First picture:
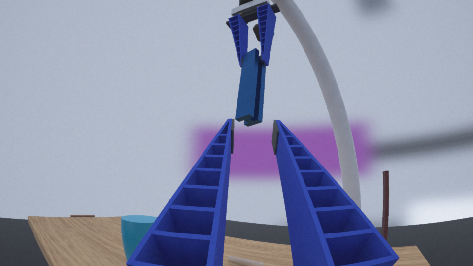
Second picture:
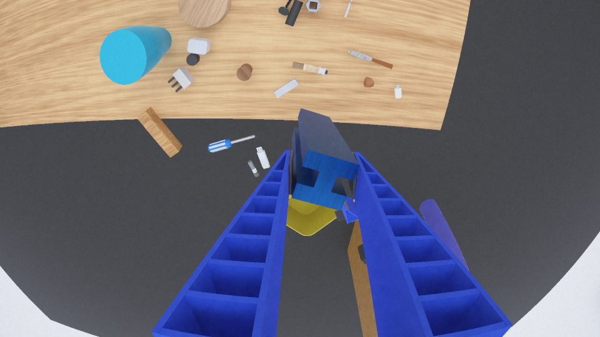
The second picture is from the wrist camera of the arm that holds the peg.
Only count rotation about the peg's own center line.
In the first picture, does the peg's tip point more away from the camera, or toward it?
toward

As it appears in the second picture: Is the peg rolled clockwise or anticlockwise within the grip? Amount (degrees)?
clockwise, 16 degrees

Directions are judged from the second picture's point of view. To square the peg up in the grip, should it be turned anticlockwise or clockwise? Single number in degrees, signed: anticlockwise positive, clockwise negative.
16

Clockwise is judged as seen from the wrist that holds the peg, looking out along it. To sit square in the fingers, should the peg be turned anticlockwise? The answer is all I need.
yes
